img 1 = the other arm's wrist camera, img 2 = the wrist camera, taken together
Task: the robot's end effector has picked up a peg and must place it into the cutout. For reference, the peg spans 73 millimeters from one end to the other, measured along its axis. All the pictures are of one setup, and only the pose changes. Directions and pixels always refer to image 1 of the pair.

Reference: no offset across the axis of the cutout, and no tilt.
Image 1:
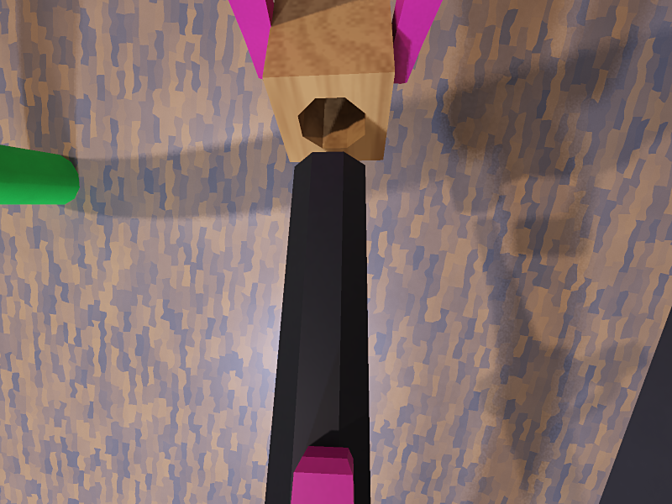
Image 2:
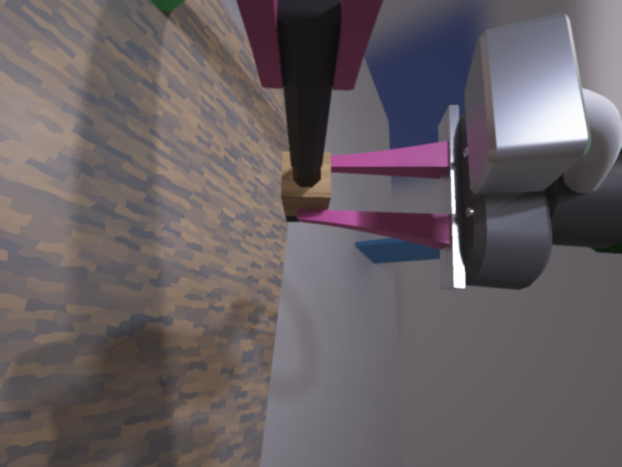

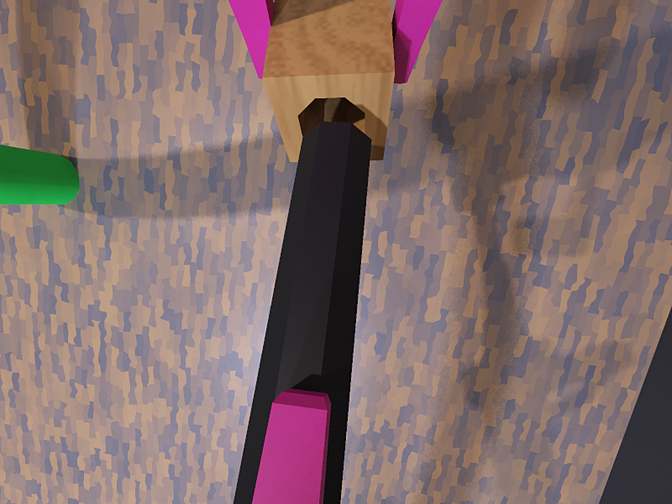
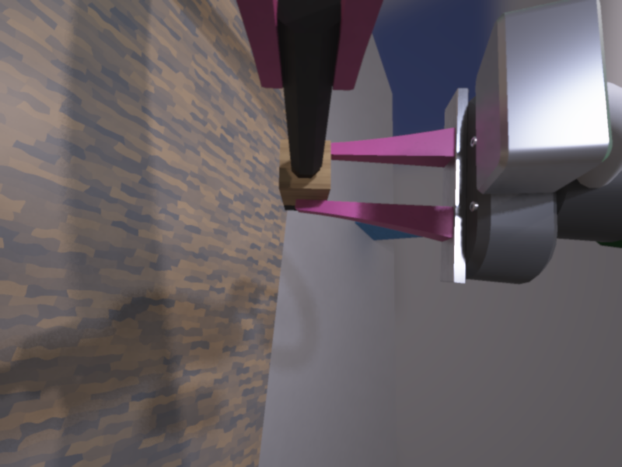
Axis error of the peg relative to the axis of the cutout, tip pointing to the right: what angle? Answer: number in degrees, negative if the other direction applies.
+5

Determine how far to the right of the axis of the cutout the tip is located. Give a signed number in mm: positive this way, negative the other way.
+1.4

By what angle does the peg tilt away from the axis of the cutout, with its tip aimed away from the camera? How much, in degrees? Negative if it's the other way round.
-1

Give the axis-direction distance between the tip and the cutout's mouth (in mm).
7.4 mm

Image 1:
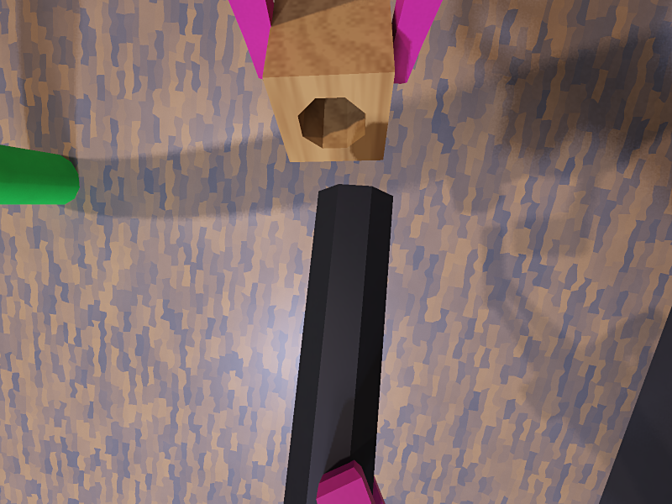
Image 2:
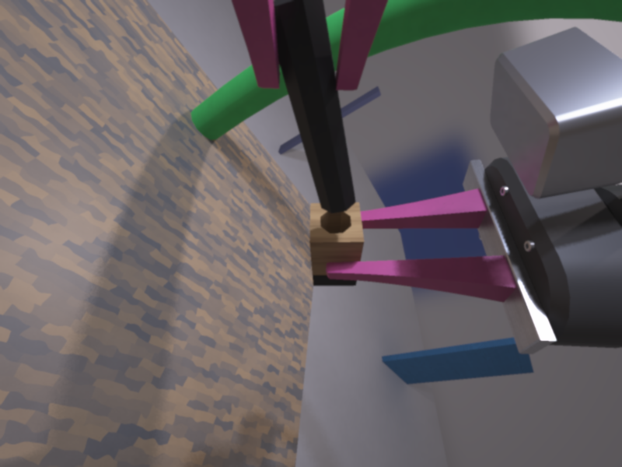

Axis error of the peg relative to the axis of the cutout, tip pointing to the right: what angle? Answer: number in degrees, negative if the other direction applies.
+4

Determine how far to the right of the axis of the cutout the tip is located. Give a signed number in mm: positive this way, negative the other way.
+5.7

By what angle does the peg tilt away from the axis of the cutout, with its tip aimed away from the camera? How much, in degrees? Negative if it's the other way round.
-12

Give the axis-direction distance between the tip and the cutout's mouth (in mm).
21.3 mm

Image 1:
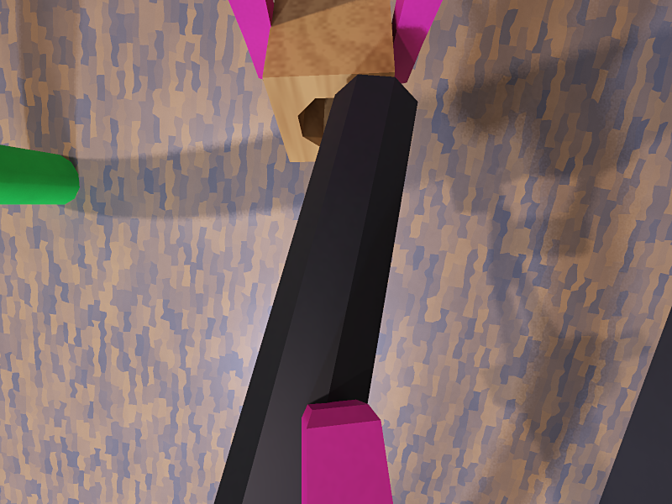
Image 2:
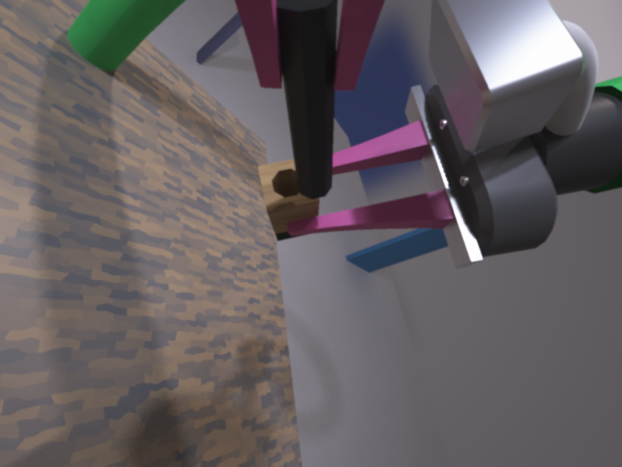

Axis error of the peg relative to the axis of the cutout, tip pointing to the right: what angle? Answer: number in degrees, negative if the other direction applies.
+11

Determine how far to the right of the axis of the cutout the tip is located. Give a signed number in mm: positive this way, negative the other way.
+9.4

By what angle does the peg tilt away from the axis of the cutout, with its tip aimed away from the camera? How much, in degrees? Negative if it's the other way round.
0

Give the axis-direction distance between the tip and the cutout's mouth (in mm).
8.5 mm

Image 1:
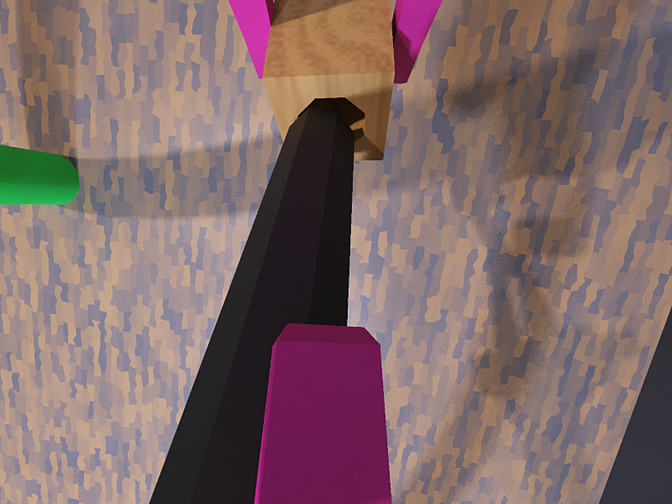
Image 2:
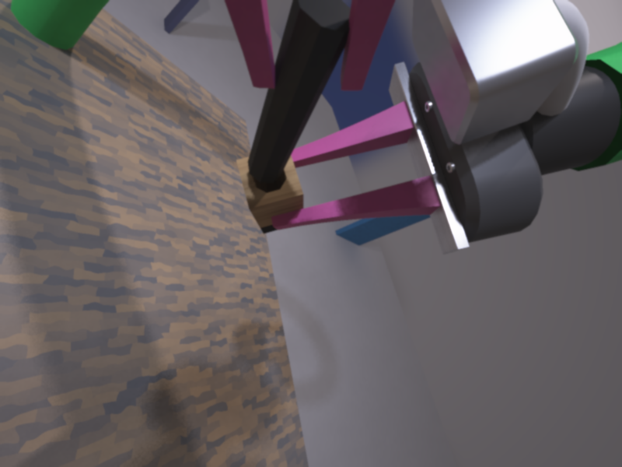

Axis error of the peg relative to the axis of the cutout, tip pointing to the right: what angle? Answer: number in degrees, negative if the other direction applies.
+4

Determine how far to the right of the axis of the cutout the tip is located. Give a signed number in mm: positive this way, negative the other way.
-2.5

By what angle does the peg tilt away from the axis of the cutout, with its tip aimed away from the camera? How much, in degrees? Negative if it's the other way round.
+21

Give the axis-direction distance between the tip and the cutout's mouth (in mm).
4.2 mm

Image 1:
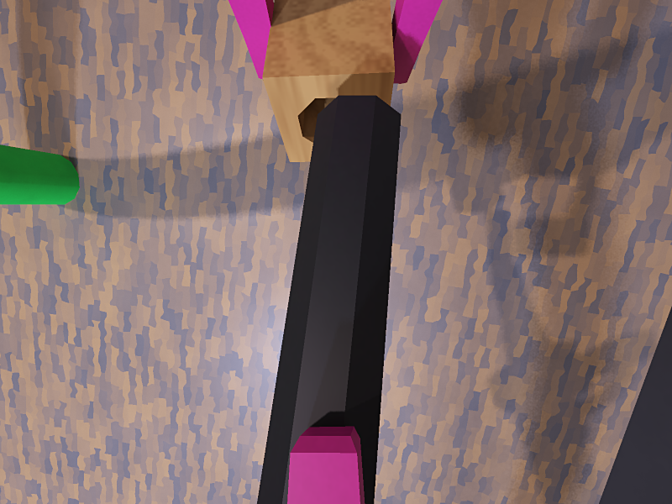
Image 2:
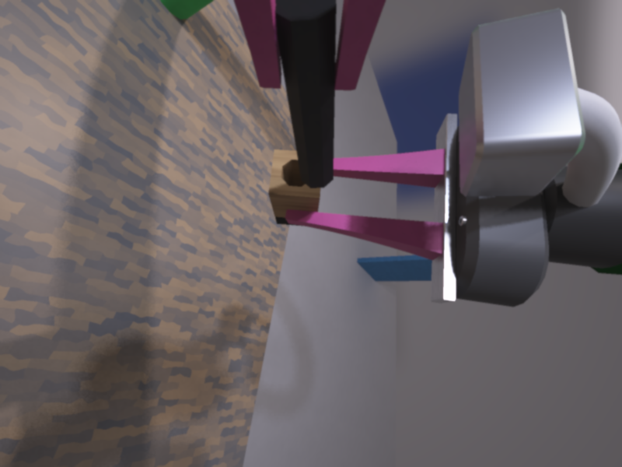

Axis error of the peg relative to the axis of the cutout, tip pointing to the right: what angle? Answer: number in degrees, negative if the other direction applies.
+5

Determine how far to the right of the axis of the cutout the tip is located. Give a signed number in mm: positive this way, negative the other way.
+6.0

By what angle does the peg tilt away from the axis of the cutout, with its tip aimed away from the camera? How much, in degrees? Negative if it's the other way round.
-6

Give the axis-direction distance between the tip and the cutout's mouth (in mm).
11.3 mm
